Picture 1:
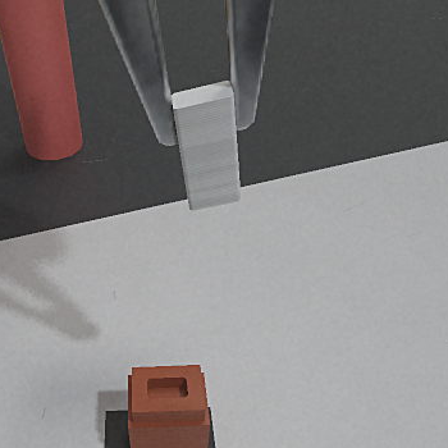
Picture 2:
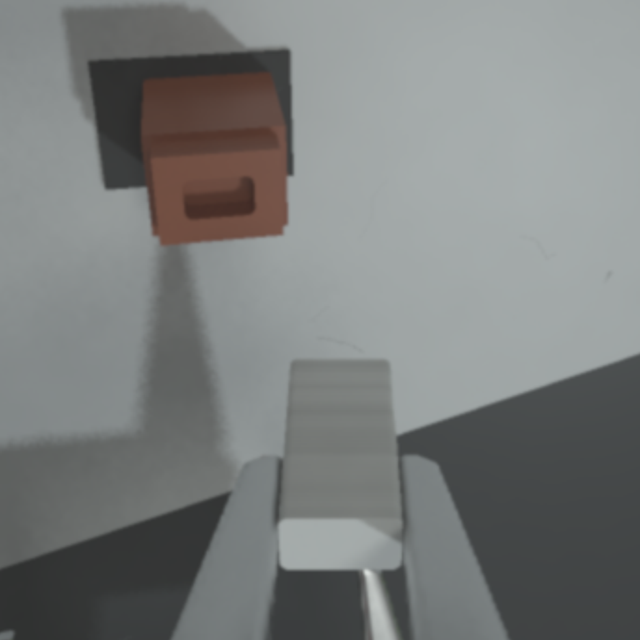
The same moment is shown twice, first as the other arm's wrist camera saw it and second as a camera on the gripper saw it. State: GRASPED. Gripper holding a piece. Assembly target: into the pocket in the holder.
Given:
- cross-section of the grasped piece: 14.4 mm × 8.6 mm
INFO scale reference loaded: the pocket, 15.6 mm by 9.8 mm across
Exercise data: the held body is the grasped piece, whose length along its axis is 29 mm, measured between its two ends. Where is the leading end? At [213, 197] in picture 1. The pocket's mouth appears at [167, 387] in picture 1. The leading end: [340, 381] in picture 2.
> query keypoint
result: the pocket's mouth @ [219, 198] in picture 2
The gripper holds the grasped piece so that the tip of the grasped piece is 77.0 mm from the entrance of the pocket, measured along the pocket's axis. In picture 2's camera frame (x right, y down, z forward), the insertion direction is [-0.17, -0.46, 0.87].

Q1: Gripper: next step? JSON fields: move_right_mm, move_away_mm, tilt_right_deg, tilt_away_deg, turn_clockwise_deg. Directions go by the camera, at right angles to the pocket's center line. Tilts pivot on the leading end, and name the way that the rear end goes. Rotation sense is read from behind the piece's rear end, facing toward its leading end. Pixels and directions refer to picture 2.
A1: {"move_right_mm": -15.1, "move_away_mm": 8.2, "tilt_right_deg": 9, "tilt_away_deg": 1, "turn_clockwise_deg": 0}
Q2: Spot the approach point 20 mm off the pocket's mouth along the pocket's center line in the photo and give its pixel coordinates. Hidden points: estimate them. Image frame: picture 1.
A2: [167, 354]
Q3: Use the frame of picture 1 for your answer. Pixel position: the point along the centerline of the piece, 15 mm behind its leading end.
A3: [208, 148]
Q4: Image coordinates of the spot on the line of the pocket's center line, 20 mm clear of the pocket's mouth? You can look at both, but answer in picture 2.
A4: [224, 245]
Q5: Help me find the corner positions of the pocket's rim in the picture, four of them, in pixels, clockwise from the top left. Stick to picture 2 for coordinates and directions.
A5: [181, 181], [254, 175], [255, 214], [185, 220]
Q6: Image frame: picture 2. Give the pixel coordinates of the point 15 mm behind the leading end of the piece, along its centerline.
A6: [340, 457]
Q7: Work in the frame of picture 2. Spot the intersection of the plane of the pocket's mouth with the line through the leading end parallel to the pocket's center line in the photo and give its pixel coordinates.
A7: [281, 153]
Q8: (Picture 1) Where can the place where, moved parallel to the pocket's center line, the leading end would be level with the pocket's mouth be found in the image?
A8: [201, 366]
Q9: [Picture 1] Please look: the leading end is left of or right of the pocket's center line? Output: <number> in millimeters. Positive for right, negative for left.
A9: 13.0
